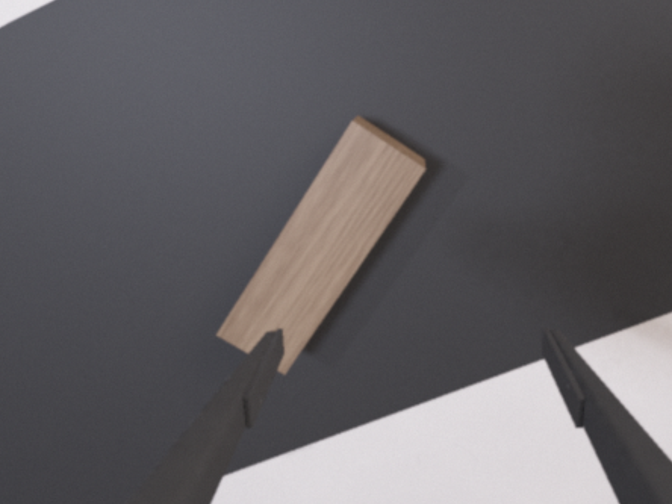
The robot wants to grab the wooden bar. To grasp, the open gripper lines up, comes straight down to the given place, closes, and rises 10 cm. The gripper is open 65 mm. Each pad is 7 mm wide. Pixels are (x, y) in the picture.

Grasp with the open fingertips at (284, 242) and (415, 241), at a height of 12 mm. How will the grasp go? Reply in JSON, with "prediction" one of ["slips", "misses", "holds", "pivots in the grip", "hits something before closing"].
{"prediction": "hits something before closing"}
